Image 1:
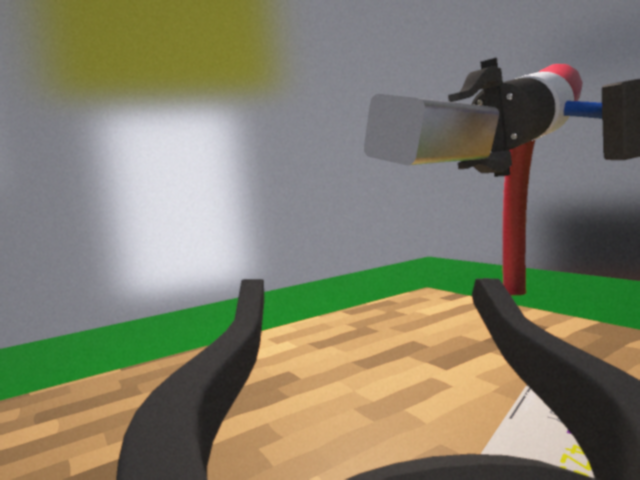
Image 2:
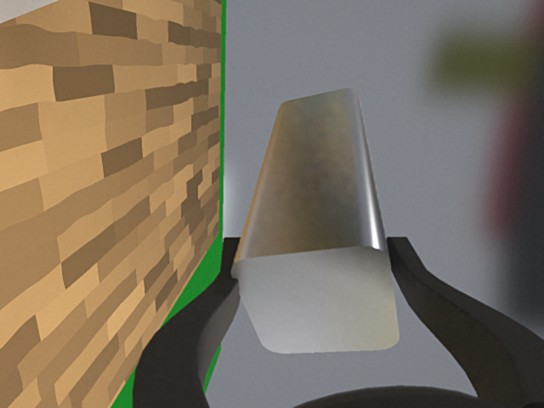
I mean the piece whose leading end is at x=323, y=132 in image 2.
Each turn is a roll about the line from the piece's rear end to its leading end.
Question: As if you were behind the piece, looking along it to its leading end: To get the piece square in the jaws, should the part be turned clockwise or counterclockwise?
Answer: Clockwise
